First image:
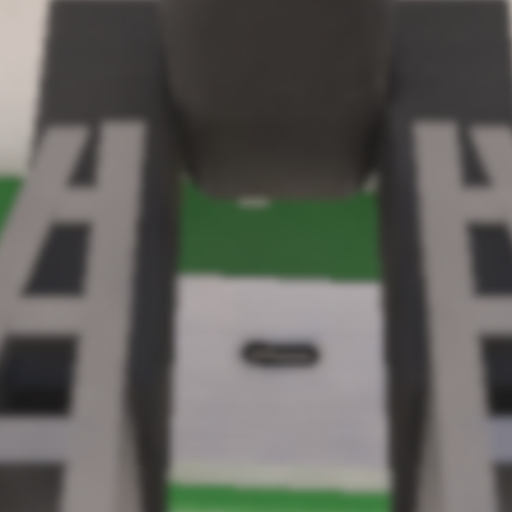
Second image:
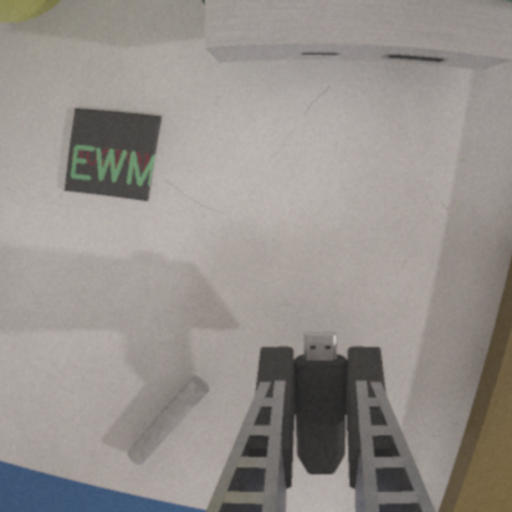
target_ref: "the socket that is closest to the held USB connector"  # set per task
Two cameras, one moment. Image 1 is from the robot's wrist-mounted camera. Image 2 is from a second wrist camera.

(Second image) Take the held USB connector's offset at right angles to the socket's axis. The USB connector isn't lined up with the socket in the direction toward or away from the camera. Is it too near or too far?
Too near
